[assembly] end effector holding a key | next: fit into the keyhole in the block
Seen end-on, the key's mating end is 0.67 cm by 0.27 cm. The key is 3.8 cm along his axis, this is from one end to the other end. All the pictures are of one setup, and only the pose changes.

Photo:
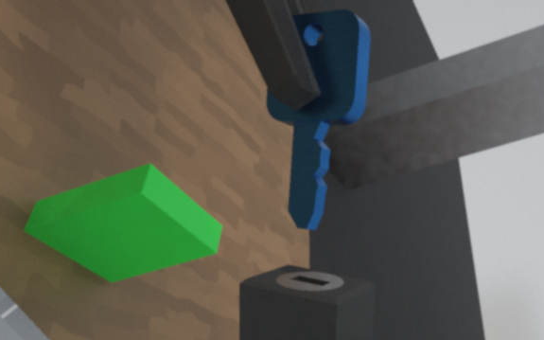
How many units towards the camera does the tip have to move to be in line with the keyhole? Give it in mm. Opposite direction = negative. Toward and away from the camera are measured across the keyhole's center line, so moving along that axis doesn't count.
-2.8

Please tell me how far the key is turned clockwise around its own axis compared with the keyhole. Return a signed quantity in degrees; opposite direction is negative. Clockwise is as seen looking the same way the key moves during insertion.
4
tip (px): (306, 229)
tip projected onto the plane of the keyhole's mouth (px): (304, 284)
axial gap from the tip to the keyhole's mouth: 10.7 mm

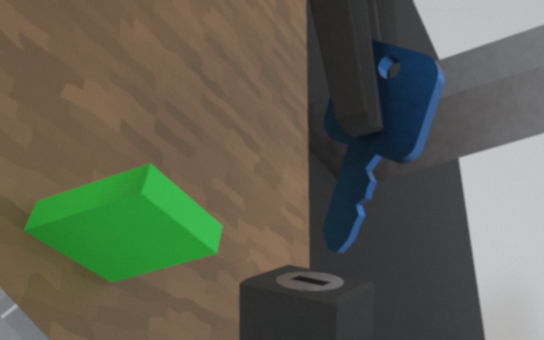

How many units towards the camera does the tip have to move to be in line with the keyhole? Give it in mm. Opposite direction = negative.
-2.3

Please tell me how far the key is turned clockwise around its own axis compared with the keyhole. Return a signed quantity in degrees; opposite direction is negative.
0
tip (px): (335, 250)
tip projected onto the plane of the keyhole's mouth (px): (334, 285)
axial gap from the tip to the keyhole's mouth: 6.8 mm

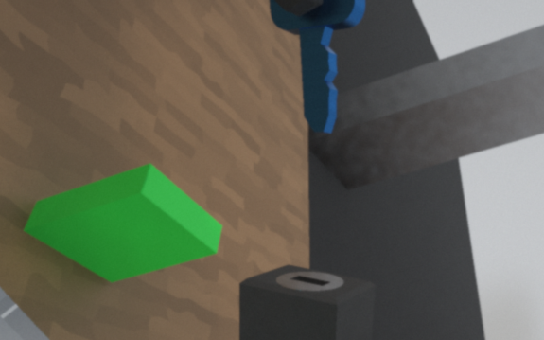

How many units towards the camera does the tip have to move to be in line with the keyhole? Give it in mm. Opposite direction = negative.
10.4

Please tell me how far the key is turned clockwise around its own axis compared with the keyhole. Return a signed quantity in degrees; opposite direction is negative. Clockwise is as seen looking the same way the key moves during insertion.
3
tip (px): (323, 132)
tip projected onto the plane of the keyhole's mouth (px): (317, 267)
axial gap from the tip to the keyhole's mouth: 27.6 mm

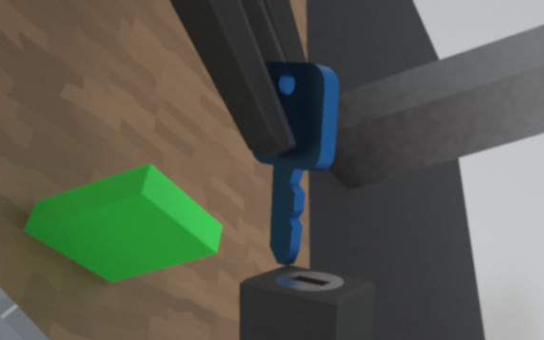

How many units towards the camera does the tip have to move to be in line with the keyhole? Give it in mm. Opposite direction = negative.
7.2

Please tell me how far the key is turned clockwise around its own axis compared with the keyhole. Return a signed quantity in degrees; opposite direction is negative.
13
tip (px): (285, 263)
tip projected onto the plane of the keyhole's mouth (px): (285, 269)
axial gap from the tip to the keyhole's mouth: 1.3 mm

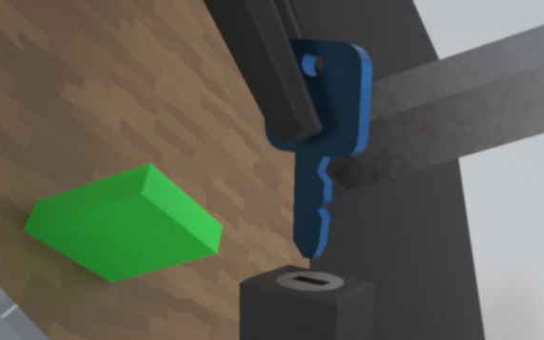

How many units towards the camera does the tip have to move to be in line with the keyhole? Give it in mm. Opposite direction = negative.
0.0

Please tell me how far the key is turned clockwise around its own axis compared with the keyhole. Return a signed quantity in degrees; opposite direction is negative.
0
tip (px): (311, 257)
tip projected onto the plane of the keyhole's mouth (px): (310, 280)
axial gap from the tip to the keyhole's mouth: 4.7 mm

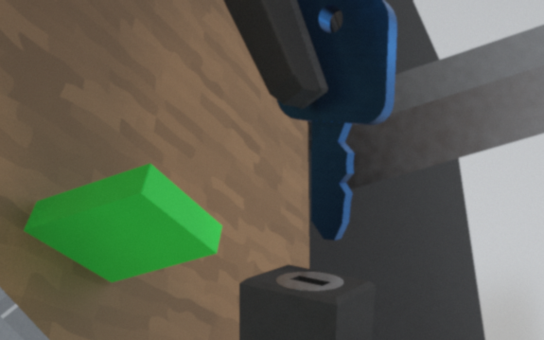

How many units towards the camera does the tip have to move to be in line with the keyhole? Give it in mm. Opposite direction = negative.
-10.3

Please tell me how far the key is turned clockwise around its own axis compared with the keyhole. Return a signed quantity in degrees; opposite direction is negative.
-5
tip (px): (332, 238)
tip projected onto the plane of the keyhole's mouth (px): (329, 298)
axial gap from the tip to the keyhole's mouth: 10.8 mm

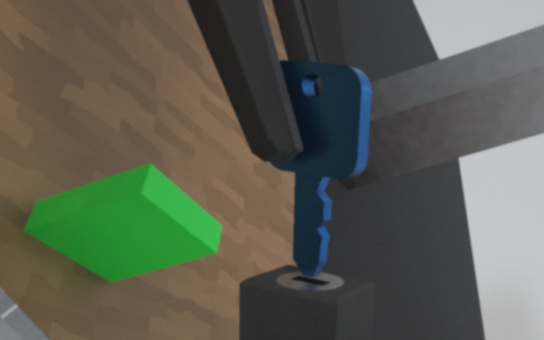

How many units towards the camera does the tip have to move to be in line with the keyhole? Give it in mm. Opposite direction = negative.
0.0

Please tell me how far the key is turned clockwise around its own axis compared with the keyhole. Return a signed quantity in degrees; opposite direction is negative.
0
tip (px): (311, 275)
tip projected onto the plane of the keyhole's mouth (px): (310, 280)
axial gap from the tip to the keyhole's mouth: 1.2 mm

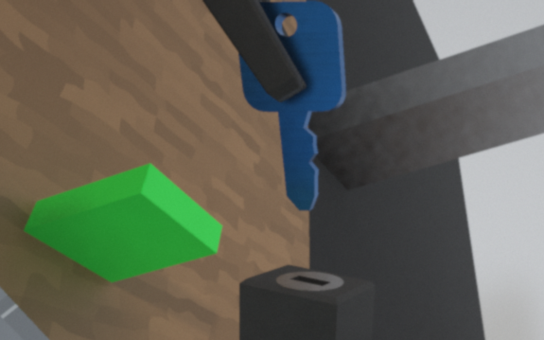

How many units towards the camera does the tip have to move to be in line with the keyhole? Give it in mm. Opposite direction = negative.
10.8

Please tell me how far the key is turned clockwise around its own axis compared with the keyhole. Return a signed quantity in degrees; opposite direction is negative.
-17
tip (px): (306, 209)
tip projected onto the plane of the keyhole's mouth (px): (304, 266)
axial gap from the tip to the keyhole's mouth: 12.0 mm
